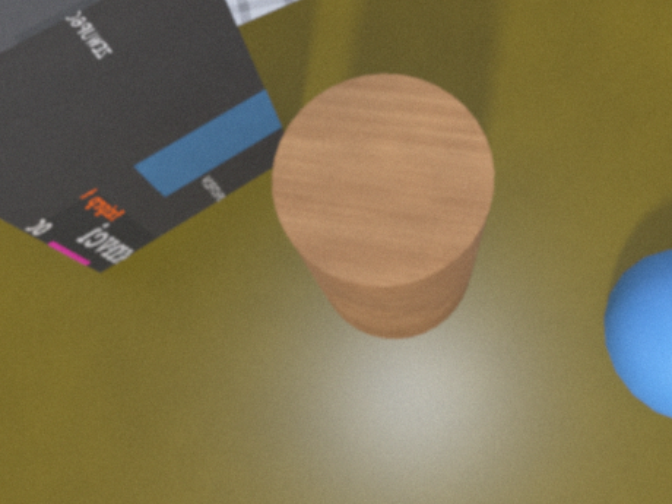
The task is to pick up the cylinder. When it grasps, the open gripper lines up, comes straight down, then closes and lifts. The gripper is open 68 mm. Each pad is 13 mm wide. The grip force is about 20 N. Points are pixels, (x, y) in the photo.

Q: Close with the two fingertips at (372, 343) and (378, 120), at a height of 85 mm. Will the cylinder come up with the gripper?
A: No.
